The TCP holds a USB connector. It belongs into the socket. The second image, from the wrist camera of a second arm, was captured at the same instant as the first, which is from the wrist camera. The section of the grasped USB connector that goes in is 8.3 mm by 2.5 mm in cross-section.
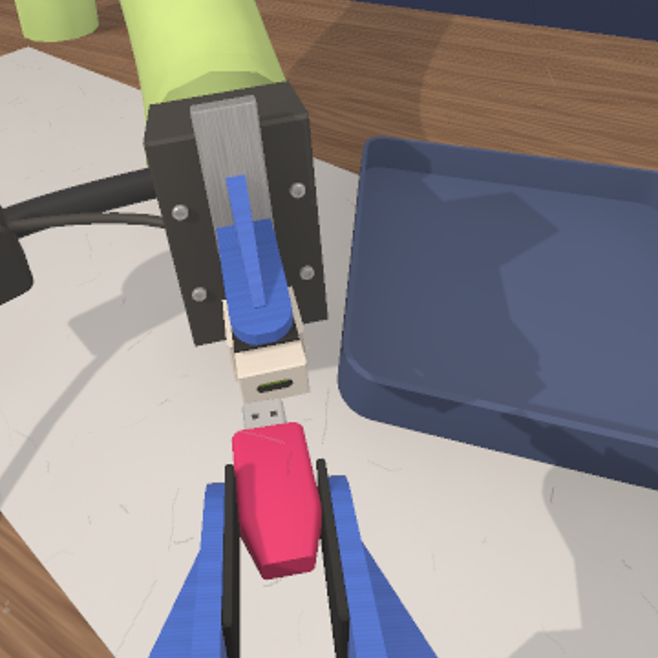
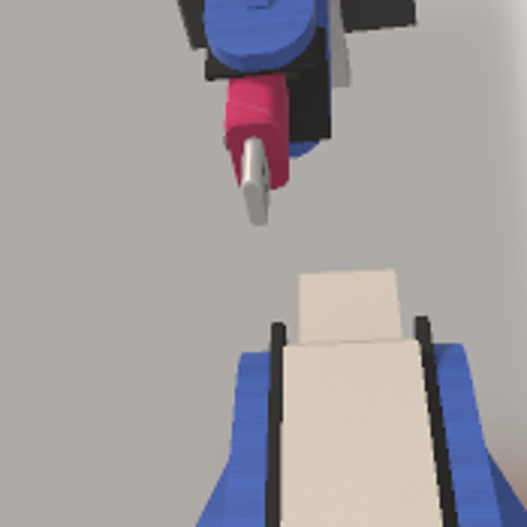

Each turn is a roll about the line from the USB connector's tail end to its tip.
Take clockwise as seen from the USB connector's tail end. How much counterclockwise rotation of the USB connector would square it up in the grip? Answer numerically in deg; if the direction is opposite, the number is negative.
0

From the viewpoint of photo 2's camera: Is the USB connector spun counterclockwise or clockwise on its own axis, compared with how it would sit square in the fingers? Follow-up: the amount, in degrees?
0°

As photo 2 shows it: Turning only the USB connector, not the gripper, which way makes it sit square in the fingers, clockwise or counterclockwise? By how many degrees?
0°
